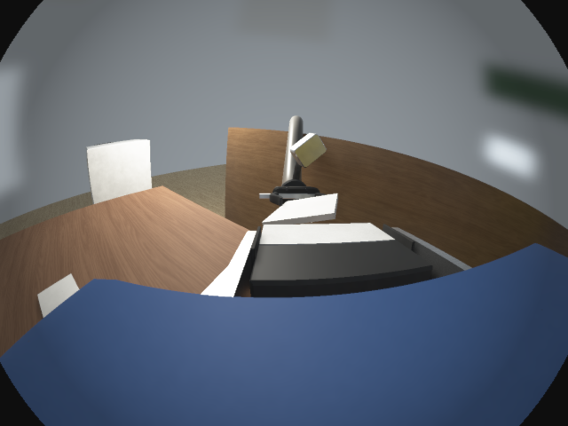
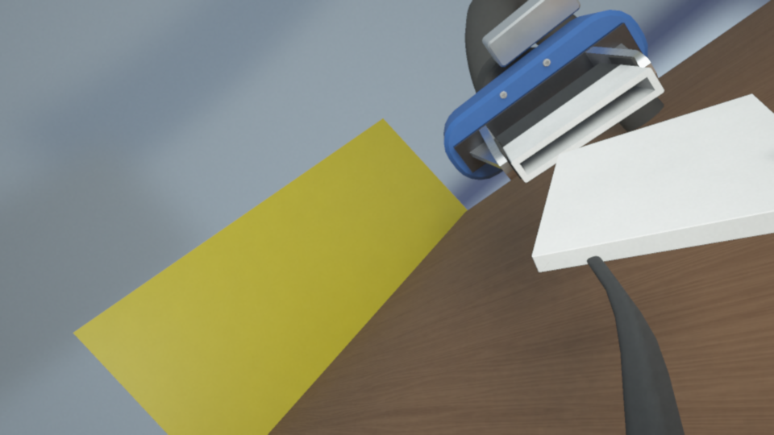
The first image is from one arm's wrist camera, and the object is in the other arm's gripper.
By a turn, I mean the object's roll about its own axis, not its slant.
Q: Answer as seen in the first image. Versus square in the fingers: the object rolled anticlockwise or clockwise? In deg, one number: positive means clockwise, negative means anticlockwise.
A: -14
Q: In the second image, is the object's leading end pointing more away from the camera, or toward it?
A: Away
